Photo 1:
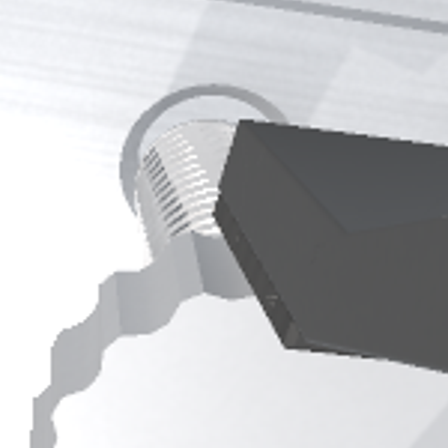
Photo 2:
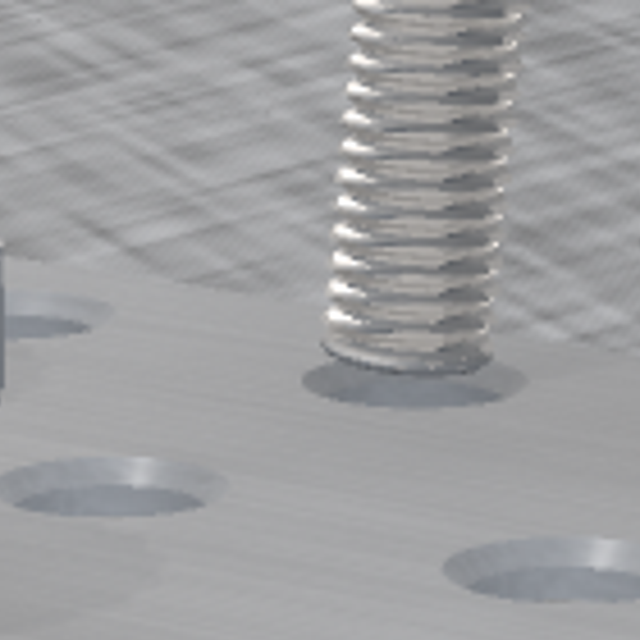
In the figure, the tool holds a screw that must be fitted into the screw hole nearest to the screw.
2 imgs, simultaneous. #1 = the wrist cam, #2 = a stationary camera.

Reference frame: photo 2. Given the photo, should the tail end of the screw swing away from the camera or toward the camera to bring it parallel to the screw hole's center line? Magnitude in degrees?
away, 1°
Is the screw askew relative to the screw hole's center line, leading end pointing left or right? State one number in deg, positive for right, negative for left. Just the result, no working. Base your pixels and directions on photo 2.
-5
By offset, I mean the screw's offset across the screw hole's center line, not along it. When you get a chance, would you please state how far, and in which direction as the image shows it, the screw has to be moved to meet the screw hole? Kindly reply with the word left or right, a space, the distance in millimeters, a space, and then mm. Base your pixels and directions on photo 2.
right 1 mm
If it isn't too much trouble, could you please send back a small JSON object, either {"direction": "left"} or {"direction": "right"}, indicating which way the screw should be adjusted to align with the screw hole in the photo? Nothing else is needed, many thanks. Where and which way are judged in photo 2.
{"direction": "right"}
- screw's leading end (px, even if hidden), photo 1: [203, 181]
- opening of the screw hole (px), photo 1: [209, 169]
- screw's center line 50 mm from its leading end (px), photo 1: [256, 390]
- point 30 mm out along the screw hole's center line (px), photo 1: [211, 281]
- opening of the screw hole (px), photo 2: [415, 381]
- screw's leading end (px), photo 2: [405, 354]
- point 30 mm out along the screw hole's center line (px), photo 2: [419, 47]
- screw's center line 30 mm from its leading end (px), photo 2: [438, 22]
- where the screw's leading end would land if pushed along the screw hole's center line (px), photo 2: [405, 381]
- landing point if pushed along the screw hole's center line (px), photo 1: [203, 173]
